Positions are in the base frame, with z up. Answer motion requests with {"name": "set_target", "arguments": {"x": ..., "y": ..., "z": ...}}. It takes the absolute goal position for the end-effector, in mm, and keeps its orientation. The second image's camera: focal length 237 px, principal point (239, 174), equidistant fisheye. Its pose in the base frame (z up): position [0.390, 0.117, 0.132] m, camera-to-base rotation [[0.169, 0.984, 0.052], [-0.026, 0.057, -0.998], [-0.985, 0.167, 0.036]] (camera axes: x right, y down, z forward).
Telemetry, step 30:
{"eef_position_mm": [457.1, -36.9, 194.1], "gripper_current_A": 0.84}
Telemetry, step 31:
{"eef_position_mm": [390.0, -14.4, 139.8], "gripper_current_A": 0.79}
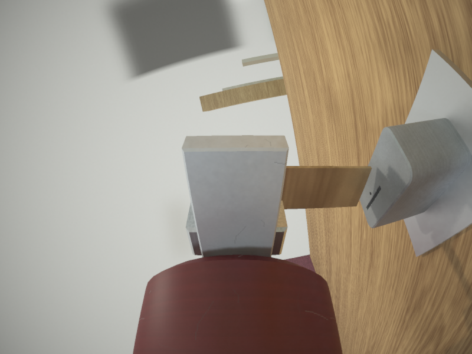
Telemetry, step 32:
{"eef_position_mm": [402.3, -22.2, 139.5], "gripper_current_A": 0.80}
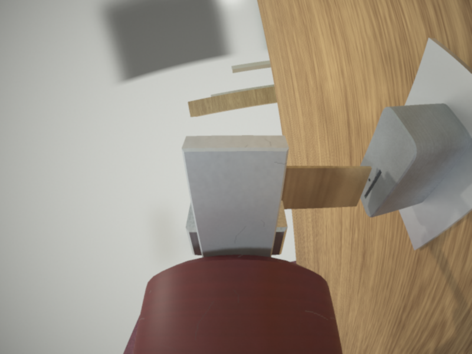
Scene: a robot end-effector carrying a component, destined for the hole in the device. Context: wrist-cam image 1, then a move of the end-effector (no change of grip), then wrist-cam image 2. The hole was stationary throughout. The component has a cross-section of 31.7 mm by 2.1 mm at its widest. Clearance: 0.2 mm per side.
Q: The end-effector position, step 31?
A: [390.0, -14.4, 139.8]

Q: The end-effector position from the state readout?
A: [402.3, -22.2, 139.5]
